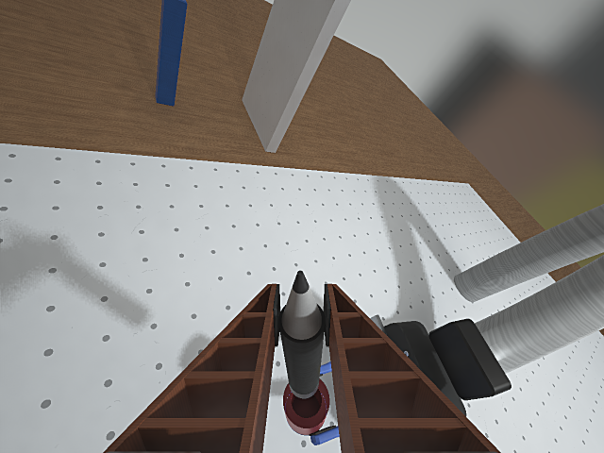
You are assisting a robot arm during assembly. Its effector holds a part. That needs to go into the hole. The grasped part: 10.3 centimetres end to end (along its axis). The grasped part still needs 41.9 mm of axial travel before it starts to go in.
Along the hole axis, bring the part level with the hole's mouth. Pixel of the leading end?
(303, 399)
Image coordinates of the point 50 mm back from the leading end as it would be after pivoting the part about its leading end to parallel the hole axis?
(304, 348)
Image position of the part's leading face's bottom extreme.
(303, 396)
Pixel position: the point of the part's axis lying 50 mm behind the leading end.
(302, 346)
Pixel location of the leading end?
(303, 381)
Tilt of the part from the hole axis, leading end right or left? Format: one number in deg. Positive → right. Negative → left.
+0.9
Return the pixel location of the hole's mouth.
(306, 399)
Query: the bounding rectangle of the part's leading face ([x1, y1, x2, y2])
[290, 367, 317, 396]
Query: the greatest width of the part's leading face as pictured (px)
30 px
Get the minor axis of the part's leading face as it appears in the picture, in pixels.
26 px
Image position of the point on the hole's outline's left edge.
(290, 399)
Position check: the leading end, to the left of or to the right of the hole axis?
left
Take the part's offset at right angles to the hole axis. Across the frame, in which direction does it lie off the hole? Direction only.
left
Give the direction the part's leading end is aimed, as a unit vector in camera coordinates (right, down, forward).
[0.02, 0.72, 0.70]
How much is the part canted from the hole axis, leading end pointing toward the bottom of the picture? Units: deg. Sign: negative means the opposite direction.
+0.8
